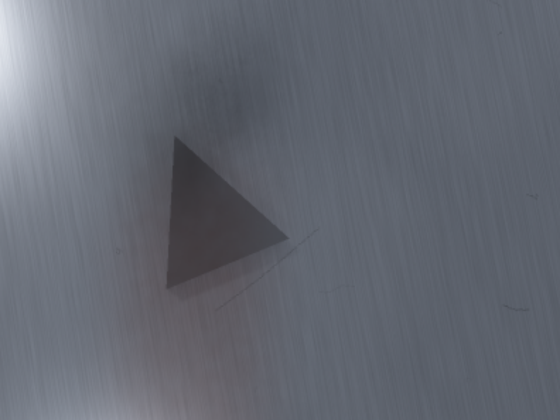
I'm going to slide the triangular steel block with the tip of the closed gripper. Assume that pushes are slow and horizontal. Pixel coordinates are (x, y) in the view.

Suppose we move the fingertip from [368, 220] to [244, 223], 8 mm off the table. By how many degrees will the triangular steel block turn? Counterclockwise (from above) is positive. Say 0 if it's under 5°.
-18
